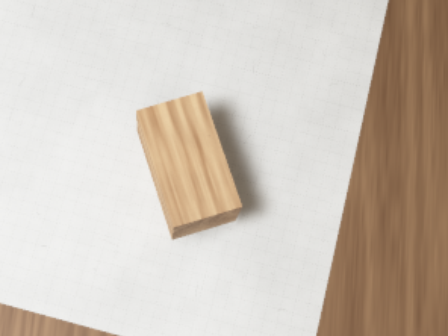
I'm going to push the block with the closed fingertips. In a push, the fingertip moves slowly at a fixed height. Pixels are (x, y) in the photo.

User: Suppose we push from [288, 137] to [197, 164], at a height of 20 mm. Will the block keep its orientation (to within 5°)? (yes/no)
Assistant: yes
